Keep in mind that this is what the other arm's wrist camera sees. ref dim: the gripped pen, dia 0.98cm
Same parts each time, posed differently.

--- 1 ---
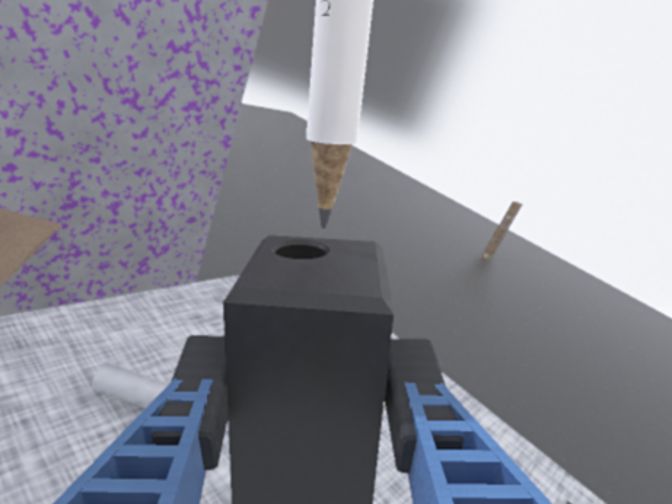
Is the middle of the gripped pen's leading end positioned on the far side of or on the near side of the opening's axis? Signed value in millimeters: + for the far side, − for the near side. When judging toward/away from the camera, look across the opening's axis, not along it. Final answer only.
2

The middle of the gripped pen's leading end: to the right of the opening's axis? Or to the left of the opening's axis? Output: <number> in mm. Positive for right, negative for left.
5

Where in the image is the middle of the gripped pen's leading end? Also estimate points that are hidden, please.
[323, 227]

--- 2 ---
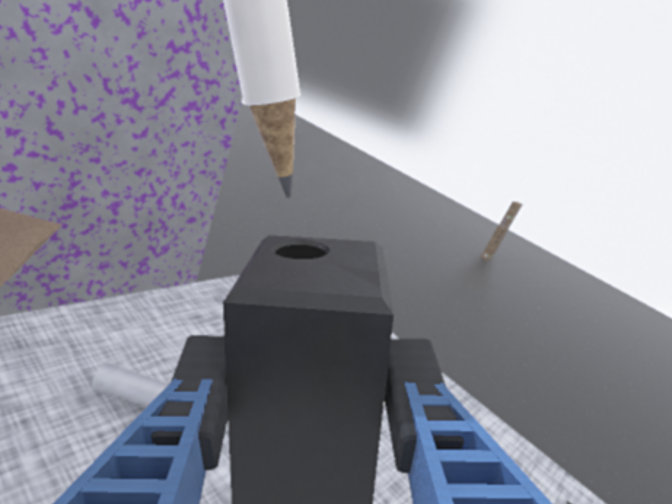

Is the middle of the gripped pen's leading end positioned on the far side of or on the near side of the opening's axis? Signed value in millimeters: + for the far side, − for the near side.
-4

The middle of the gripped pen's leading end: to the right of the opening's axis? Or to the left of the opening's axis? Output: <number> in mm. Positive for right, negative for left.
-3

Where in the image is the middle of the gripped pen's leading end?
[288, 197]

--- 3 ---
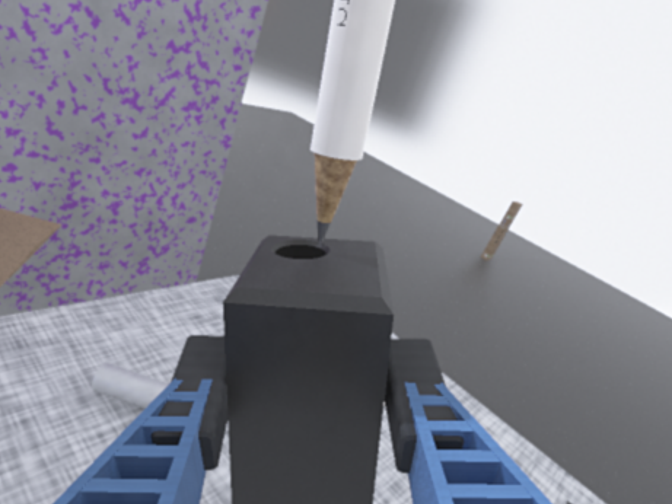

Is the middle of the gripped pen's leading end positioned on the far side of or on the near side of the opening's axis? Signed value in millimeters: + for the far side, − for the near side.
-1

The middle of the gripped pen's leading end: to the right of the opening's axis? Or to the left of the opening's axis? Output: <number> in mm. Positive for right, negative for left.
4

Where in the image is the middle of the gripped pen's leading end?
[320, 241]

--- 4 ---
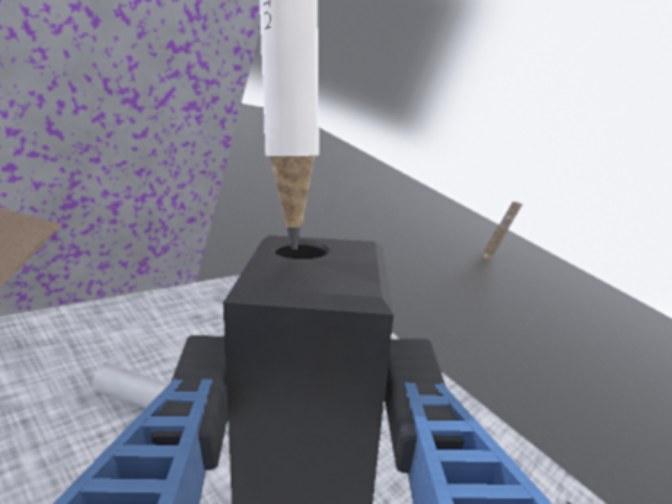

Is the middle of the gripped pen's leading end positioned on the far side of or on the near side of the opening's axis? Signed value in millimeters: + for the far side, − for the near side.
-5

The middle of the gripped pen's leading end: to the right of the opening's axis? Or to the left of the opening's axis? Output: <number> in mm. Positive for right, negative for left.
-1

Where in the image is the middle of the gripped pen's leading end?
[294, 248]
